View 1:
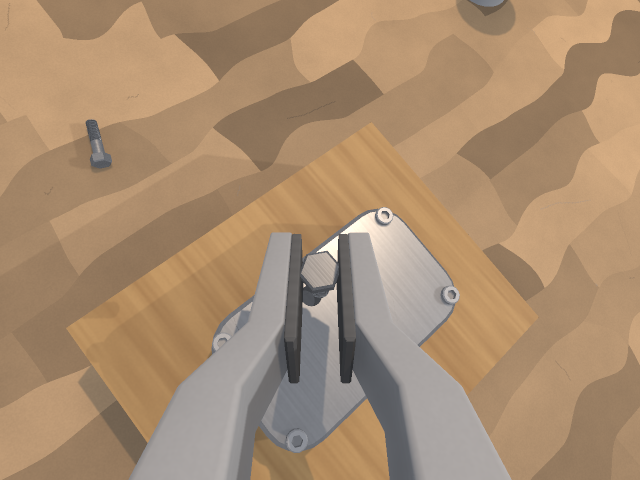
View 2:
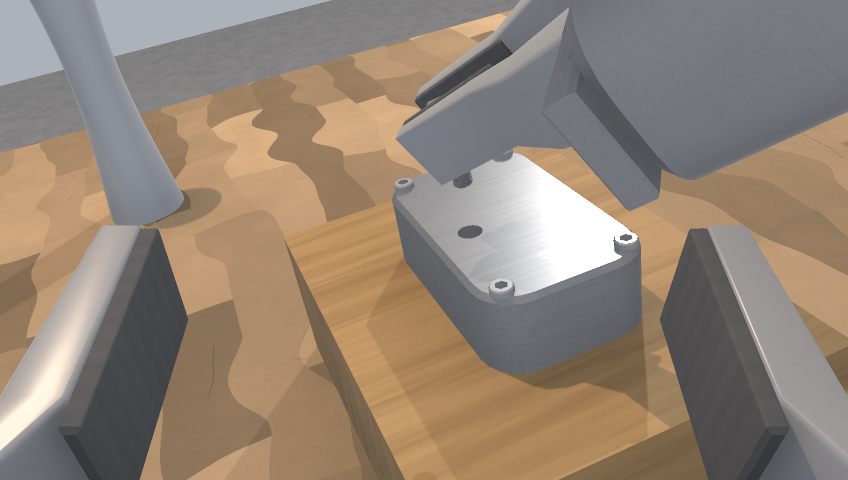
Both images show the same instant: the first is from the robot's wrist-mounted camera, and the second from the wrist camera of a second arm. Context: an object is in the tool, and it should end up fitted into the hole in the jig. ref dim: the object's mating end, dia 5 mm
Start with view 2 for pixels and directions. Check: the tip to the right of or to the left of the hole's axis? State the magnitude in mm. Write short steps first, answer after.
Tip at [463, 182], hole at [470, 231]
Gap along the axis ≈ 14.1 mm
Pushed straight in, it lands at [470, 231]
Its miss has a component of 0.6 px right
Scale that way ≈ 3.95 px/mm
Offset = 0.6 / 3.95 = 0.2 mm
=> Right, 0.2 mm
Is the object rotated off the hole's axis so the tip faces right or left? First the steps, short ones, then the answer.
Tip at [463, 182]
10 mm back along its center line: [454, 149]
If it were straight, that would be at [457, 145]
The difference has a component of 3.8 px left
At about 4.24 px/mm, that's 3.8 / 4.24 = 0.9 mm
Its tail end leans asin(0.9 / 10) = 5° that way, so its tip points right
=> Right
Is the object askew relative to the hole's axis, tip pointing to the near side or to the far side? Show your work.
If it were straight, the object would be seen about 63° from end-on
It's seen about 54° from end-on
Its tail end leans 63 - 54 = 9° to the near side, so its tip points to the far side
=> Far side
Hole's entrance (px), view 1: [311, 295]
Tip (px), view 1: [320, 289]
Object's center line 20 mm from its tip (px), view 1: [320, 272]
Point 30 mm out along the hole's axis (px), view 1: [333, 278]
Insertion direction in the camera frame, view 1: [-0.18, 0.26, 0.95]
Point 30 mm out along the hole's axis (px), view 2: [453, 122]
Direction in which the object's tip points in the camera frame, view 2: [0.24, 0.73, 0.64]
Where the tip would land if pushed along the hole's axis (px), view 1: [311, 295]
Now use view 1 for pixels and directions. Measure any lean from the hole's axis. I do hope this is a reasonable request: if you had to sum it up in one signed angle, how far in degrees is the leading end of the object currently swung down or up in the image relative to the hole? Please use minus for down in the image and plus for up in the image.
-2°
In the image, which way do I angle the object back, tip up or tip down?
Tip up
